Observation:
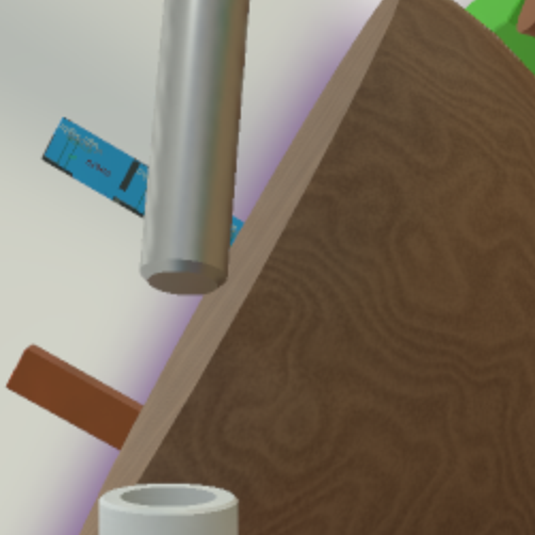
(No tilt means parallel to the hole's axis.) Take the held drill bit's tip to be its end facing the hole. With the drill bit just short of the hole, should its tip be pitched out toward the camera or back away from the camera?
Back away from the camera

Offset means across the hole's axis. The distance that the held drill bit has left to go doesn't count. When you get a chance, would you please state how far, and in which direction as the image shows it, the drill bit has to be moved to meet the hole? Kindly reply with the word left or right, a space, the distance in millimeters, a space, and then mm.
left 1.5 mm

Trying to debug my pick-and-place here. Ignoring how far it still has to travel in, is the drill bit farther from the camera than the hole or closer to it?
Farther

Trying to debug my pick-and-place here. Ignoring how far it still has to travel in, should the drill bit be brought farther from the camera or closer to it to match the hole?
Closer

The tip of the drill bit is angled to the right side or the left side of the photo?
It is angled to the left side.
